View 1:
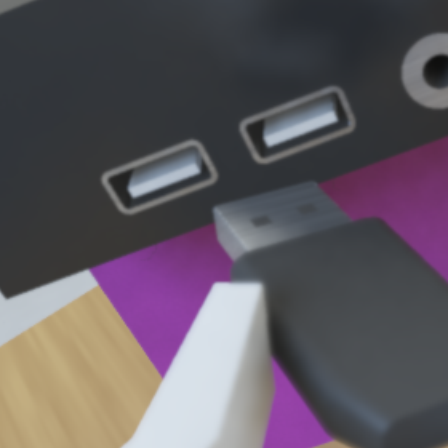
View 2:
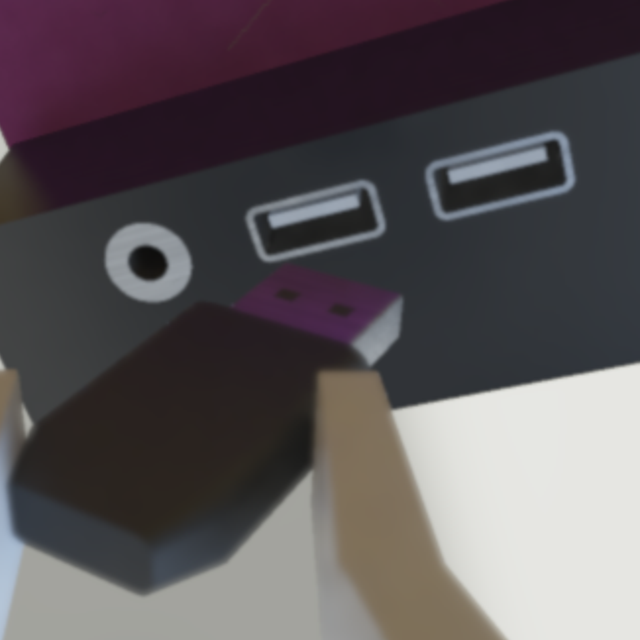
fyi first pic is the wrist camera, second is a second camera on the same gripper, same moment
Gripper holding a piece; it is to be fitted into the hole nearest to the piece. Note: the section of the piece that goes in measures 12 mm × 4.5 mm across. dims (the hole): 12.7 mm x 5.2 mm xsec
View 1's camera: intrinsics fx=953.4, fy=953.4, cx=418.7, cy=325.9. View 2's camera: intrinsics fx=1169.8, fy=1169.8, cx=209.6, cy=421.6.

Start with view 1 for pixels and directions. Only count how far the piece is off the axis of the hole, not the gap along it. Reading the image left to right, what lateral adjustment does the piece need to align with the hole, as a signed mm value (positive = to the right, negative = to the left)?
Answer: +3.7 mm
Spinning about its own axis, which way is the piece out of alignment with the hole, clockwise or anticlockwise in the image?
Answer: It's out clockwise.
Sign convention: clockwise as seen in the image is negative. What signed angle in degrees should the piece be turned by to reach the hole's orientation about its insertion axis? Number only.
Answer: 19
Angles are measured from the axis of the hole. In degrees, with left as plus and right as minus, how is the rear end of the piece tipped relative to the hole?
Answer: -23°
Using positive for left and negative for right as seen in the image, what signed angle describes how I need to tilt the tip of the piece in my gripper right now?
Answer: -23°
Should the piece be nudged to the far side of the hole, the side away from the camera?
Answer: No
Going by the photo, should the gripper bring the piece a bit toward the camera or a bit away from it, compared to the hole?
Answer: A bit toward the camera, 1.9 mm.
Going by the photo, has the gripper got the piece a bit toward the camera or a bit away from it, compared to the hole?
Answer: A bit away from the camera, 1.9 mm.
